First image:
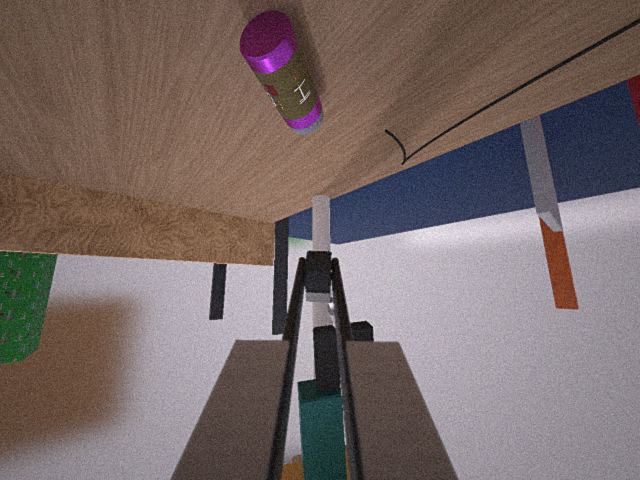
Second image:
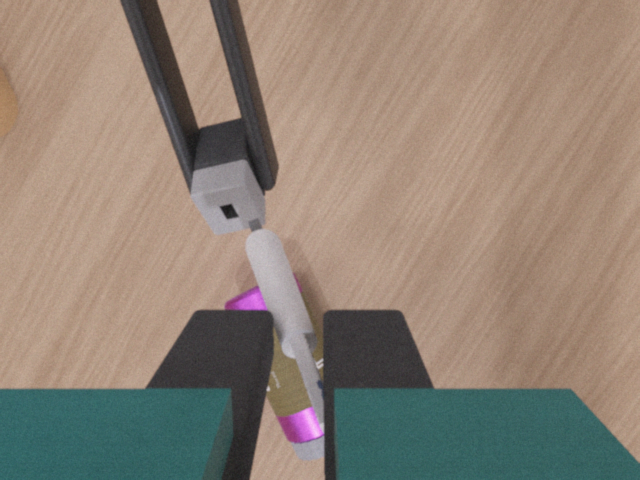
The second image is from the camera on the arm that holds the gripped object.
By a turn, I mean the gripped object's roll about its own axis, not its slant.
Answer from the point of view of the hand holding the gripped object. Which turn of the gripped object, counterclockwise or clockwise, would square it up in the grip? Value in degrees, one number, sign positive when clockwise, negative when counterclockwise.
11.3

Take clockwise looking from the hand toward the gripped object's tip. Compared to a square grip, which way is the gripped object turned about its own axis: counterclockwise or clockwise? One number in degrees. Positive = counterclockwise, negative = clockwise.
11.3

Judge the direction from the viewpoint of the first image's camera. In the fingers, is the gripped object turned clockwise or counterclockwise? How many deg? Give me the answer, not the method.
Clockwise, 11.3°

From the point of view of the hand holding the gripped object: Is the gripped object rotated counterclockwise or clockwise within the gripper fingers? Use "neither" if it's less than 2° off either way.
Counterclockwise
